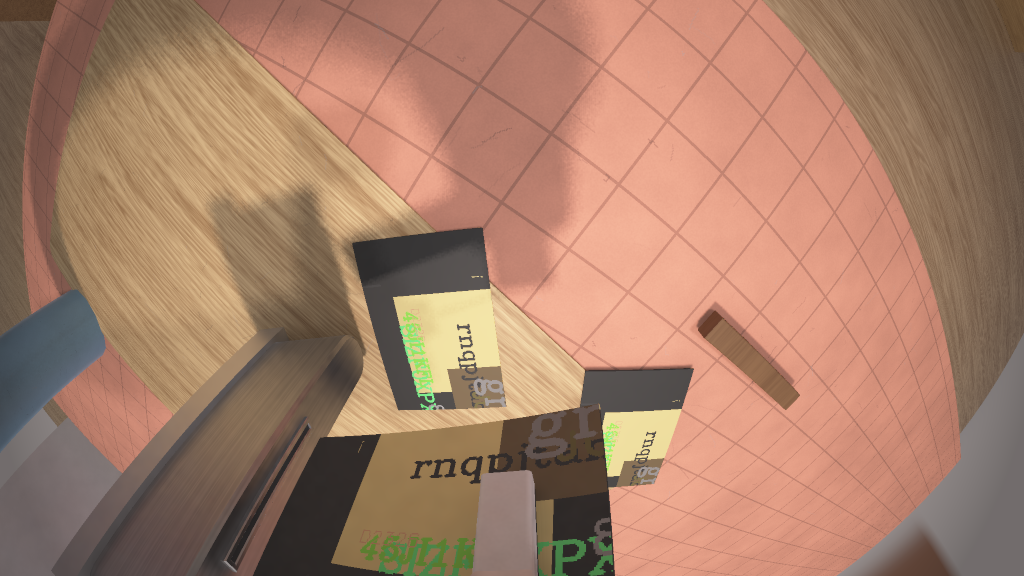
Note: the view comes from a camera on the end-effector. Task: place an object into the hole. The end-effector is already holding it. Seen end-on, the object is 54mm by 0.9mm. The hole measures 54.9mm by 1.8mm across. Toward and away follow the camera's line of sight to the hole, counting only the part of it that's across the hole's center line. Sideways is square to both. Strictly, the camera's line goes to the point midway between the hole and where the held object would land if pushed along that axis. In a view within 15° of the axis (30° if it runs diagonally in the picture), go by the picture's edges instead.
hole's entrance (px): (274, 486)
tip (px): (285, 507)
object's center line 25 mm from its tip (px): (349, 514)
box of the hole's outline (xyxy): [232, 425, 310, 562]
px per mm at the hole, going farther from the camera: 2.2
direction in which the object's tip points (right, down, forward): [-0.95, 0.24, 0.22]
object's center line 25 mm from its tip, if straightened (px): (360, 516)
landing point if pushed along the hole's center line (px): (274, 505)
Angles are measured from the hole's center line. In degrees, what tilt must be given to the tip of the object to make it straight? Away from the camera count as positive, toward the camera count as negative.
-11°
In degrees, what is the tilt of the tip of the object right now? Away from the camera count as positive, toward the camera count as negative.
+11°
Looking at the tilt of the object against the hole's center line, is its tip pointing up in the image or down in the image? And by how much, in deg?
1° down
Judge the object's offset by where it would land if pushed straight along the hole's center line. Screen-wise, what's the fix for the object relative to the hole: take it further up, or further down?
Take it further up on the screen.
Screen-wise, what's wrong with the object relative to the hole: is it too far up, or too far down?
It's too far down on the screen.
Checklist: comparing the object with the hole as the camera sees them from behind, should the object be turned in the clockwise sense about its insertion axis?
Yes
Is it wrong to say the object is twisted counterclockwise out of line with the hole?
No
